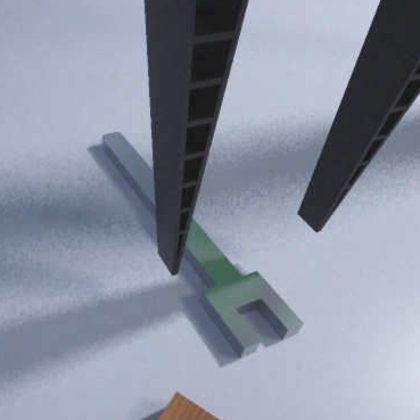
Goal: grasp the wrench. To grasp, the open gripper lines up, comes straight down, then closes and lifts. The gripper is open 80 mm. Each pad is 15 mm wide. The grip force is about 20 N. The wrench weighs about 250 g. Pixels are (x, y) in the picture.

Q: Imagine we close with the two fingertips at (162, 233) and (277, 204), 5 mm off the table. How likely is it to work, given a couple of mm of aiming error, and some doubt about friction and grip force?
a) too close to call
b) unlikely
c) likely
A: c
